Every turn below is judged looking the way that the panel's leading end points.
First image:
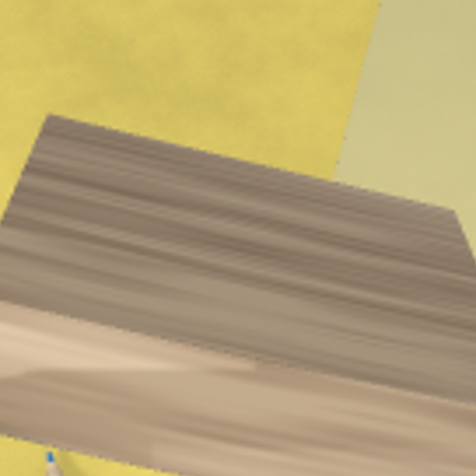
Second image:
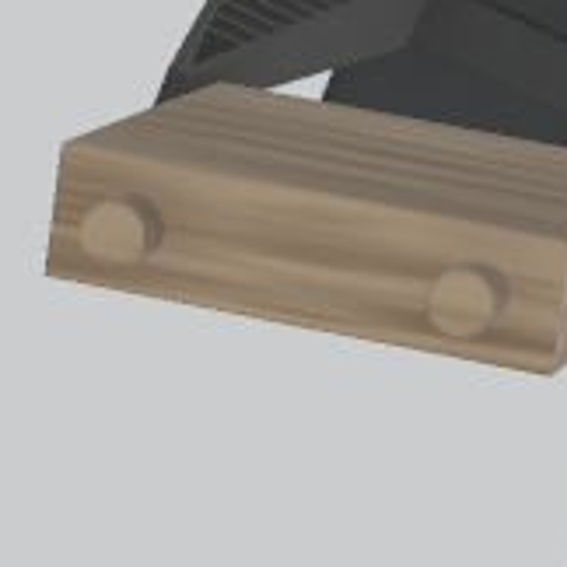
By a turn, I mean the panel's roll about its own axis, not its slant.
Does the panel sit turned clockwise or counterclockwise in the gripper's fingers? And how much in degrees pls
14.5° clockwise
